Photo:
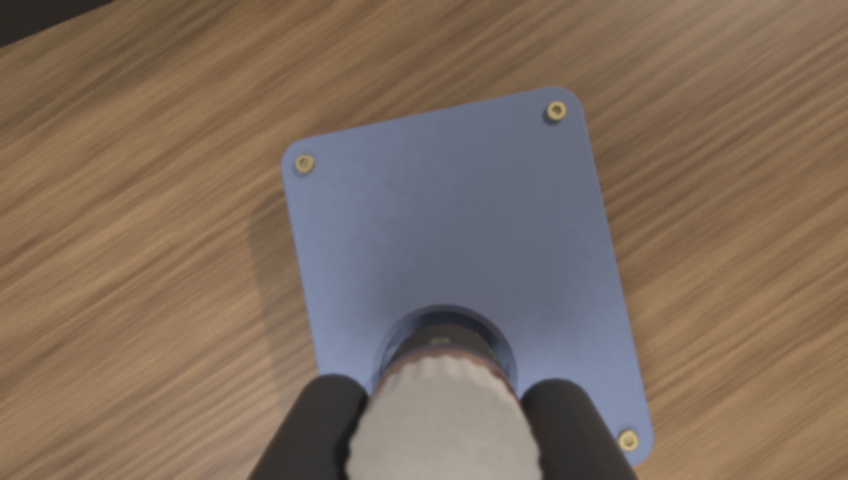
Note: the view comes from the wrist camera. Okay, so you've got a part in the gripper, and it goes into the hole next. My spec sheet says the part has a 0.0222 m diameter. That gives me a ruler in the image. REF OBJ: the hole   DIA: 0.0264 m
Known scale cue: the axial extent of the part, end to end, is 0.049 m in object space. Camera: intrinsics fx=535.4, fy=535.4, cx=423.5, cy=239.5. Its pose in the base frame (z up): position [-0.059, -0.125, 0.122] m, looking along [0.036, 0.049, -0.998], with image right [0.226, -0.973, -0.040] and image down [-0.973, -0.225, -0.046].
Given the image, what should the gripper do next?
It's lined up and straight, so slide it straight in.

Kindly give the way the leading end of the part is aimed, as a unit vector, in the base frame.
[0.00, 0.00, -1.00]

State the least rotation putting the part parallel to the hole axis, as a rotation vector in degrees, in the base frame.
[0, 0, 0]

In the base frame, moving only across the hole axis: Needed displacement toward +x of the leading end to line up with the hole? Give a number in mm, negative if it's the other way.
0.0

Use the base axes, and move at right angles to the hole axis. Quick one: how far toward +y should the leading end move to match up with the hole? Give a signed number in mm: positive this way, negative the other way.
0.0
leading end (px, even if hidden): (444, 377)
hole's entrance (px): (444, 377)
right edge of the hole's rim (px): (510, 378)
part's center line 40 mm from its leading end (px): (443, 445)
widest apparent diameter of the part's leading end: 92 px
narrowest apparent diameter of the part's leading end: 90 px
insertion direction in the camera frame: [0.04, 0.05, 1.00]
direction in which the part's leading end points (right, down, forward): [0.04, 0.05, 1.00]

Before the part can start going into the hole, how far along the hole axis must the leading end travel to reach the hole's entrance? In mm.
Unclear from nearly end-on: roughly 0 to 7 mm. A side view would settle it.
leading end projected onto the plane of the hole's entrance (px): (444, 377)
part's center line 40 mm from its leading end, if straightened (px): (443, 445)
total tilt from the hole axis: 0°
